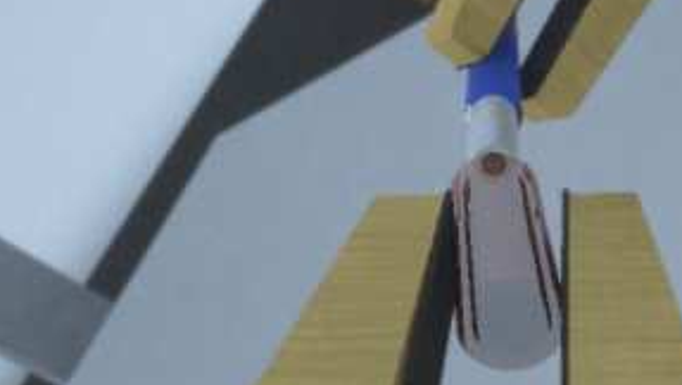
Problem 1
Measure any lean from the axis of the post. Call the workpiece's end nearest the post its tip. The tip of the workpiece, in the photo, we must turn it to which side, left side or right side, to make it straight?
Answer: right

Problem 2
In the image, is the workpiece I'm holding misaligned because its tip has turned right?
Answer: No

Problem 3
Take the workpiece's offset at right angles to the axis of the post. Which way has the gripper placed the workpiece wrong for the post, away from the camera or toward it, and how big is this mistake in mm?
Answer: Toward the camera, 3.5 mm.

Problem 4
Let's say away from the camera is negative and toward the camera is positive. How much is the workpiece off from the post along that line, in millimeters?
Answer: +3.5 mm
